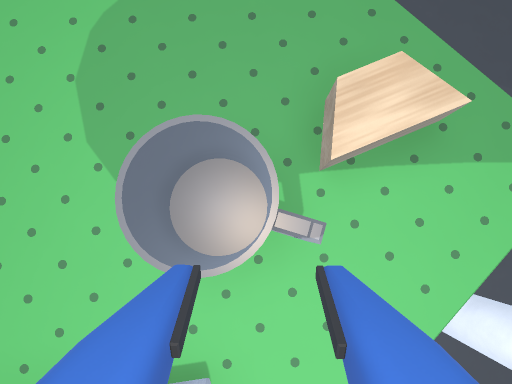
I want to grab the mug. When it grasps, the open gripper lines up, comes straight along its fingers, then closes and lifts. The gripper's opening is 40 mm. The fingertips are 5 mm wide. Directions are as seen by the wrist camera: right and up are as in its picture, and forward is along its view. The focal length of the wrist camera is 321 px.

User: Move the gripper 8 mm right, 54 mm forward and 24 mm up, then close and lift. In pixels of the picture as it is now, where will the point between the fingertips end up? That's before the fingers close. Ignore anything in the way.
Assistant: (272, 199)

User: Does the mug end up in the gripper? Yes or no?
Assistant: Yes
